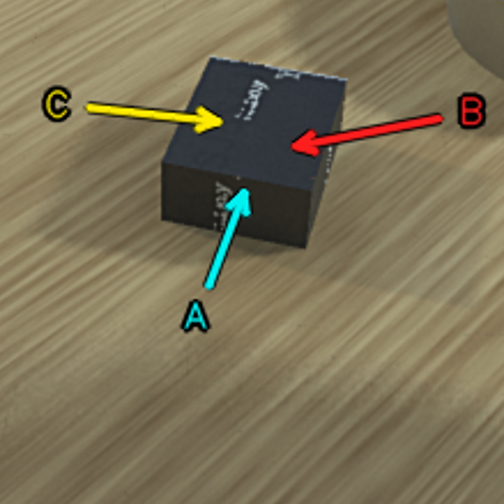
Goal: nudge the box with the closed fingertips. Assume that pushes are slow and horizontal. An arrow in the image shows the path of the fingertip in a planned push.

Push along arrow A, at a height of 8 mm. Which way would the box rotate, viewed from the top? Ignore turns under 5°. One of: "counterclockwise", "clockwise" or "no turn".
no turn
